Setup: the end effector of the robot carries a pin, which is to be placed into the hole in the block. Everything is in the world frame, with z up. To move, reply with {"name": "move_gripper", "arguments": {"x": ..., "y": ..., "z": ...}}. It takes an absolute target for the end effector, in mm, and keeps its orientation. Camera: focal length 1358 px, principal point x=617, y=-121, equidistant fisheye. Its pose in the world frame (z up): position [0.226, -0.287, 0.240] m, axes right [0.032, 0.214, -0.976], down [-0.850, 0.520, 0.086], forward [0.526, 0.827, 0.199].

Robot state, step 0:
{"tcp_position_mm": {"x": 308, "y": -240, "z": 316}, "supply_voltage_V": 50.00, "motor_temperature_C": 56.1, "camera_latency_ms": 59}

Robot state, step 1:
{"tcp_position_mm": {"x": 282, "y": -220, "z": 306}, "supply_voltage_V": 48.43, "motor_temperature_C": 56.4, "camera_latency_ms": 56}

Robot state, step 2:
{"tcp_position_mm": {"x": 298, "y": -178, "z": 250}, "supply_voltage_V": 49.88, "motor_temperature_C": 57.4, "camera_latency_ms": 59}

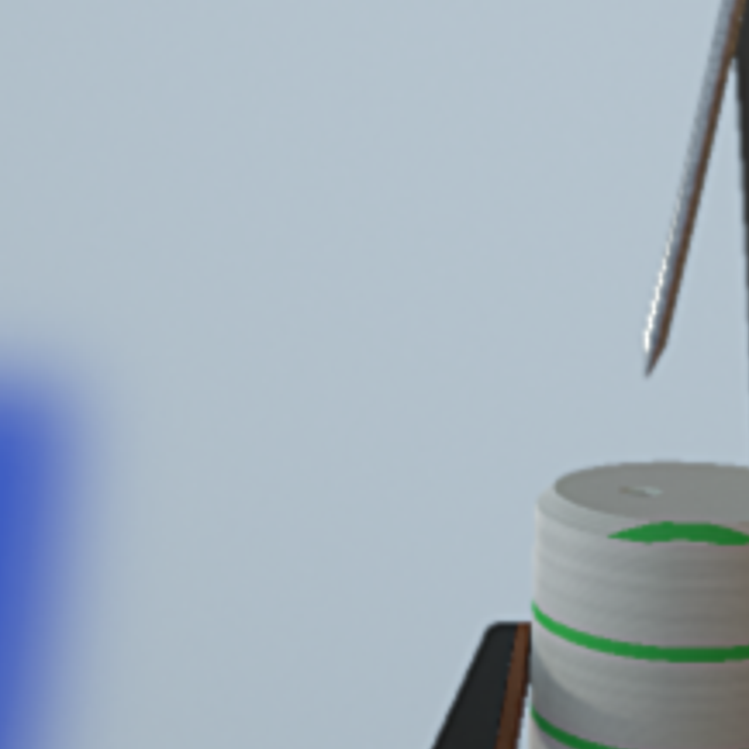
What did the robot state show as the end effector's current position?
{"x": 298, "y": -178, "z": 250}
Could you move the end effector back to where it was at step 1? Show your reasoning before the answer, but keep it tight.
Now at {"x": 298, "y": -178, "z": 250}
Move by {"x": -16, "y": -42, "z": 56}
x: 298 - 16 = 282
y: -178 - 42 = -220
z: 250 + 56 = 306
So: {"name": "move_gripper", "arguments": {"x": 282, "y": -220, "z": 306}}
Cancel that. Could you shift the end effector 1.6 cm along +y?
{"name": "move_gripper", "arguments": {"x": 298, "y": -162, "z": 250}}
